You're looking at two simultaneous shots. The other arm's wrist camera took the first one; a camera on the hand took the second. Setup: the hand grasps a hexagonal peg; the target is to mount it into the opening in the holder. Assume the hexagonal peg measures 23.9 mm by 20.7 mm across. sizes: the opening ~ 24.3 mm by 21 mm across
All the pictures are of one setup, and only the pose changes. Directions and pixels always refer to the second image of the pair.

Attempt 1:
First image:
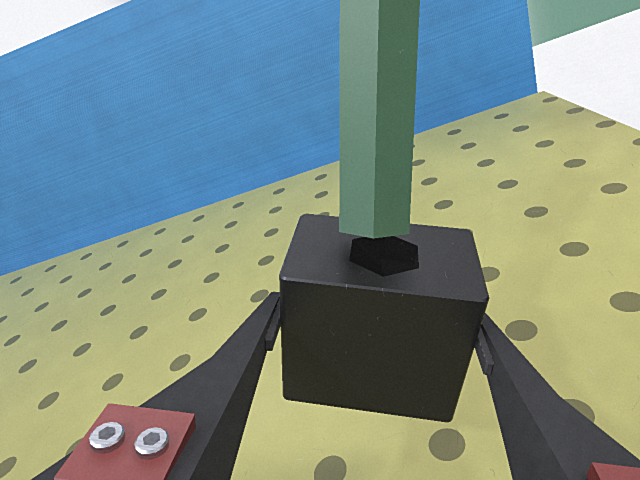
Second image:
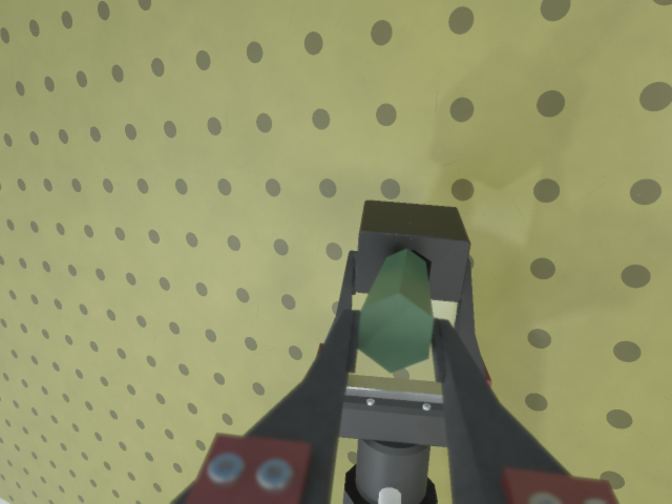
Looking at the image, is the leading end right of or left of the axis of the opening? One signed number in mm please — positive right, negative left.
-3
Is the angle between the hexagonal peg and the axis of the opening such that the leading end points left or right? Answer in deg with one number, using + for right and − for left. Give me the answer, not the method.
2
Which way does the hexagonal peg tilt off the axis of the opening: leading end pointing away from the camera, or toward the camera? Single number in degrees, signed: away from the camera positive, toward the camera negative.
18
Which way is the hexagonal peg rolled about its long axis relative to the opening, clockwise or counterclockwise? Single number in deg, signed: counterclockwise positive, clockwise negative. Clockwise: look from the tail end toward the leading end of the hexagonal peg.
0
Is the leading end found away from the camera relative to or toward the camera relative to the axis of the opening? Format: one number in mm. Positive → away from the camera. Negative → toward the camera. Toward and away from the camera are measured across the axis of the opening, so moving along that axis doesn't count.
-3
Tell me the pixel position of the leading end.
(404, 270)
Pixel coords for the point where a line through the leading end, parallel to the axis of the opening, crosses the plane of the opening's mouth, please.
(404, 264)
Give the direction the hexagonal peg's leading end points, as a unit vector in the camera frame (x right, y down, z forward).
[0.16, -0.11, 0.98]

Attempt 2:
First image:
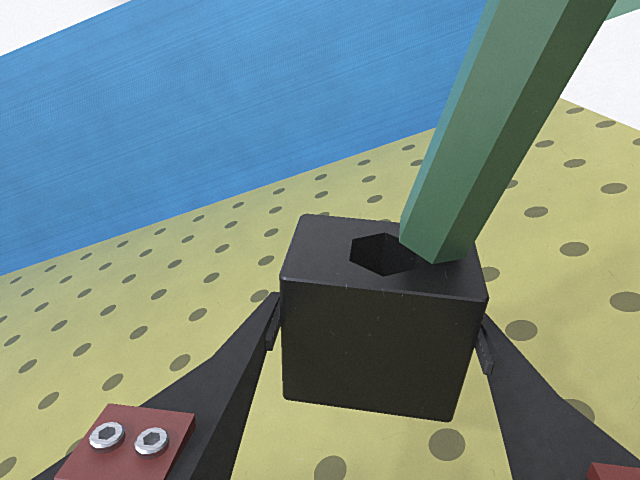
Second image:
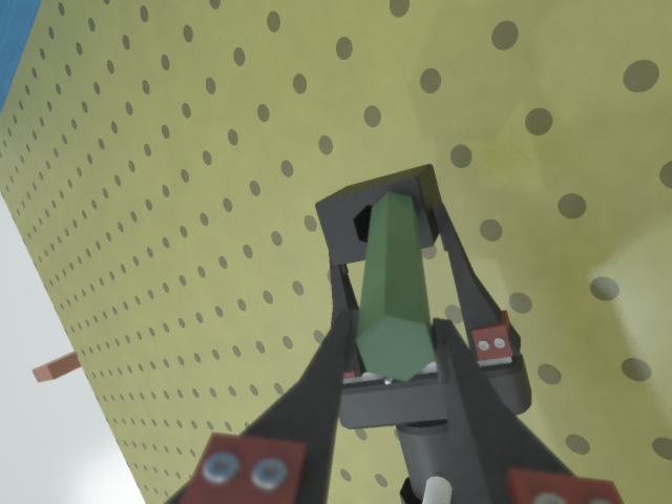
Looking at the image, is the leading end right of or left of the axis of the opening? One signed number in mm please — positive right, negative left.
12
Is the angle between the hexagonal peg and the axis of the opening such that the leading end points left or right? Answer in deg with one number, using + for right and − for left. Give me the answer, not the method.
-12
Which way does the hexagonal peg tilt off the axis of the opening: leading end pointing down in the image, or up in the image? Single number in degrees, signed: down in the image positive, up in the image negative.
-6
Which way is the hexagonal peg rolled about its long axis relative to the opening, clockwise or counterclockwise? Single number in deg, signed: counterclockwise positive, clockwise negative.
-1
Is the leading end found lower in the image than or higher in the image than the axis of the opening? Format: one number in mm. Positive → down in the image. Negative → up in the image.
-9
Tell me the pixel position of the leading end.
(394, 213)
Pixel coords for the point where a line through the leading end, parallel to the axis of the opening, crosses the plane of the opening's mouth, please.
(396, 211)
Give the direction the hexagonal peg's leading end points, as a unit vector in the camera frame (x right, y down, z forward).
[0.11, -0.40, 0.91]
